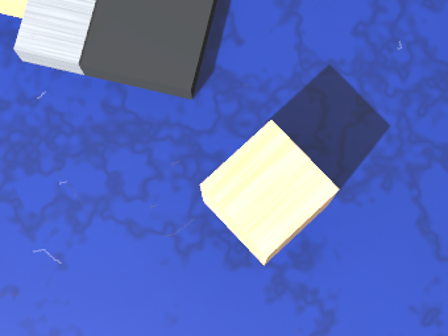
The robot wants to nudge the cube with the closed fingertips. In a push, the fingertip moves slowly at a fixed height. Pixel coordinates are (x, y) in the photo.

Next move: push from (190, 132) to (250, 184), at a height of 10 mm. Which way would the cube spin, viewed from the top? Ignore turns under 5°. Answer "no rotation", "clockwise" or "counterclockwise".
no rotation
